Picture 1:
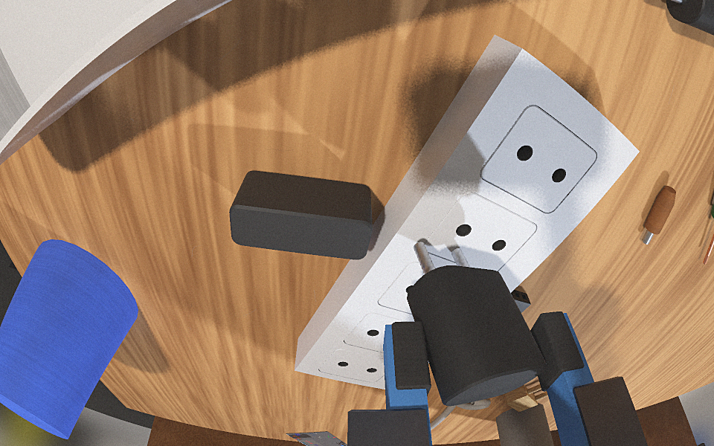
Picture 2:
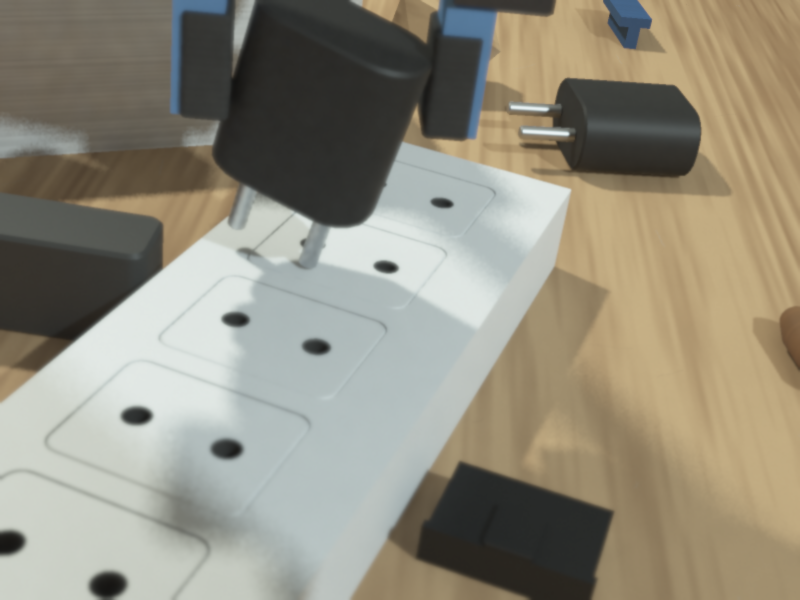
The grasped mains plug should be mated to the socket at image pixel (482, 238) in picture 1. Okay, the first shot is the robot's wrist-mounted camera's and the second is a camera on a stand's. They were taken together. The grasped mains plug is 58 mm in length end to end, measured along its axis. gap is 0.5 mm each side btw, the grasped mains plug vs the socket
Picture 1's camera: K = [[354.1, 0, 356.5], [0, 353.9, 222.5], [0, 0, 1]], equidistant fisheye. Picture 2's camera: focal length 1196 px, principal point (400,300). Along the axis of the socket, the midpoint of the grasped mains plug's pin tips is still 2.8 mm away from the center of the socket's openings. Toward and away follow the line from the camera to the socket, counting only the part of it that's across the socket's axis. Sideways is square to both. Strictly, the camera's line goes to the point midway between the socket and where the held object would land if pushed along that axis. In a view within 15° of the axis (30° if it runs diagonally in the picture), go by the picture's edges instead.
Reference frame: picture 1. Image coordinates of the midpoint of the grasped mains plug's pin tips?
(437,248)
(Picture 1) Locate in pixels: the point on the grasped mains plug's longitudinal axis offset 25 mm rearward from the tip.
(462,301)
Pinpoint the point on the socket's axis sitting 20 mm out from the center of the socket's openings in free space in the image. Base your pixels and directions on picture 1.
(495,275)
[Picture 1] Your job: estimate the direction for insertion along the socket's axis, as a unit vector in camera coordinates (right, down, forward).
[0.00, -0.63, 0.78]
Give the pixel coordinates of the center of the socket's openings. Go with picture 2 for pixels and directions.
(349,255)
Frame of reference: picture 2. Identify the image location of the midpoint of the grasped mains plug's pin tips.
(271,244)
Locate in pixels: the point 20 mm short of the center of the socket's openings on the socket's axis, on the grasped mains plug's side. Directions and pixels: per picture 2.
(357,179)
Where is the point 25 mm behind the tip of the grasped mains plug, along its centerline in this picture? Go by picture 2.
(301,156)
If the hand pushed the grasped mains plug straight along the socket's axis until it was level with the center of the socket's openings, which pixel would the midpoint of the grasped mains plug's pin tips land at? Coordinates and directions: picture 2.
(270,255)
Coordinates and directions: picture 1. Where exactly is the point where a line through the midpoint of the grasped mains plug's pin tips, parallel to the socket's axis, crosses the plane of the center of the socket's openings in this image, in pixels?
(436,243)
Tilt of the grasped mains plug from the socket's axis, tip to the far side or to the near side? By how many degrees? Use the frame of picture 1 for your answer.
Near side, 11°
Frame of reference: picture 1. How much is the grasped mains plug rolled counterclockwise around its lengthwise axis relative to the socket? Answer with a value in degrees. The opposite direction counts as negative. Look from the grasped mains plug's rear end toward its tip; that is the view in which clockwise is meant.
1
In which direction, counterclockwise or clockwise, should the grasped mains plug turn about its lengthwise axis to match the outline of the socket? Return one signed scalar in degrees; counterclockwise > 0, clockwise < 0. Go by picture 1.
-1
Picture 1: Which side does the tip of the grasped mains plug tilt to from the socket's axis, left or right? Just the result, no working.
Left
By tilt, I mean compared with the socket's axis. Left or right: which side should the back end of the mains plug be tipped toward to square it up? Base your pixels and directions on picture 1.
Left
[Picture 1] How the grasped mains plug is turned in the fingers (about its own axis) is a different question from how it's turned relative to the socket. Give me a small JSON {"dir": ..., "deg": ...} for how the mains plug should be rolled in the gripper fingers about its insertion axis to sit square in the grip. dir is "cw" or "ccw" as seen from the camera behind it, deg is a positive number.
{"dir": "ccw", "deg": 25}
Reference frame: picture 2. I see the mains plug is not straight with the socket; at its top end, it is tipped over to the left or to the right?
It is tipped to the right.
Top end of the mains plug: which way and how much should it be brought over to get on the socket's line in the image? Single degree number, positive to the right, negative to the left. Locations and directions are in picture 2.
-12°
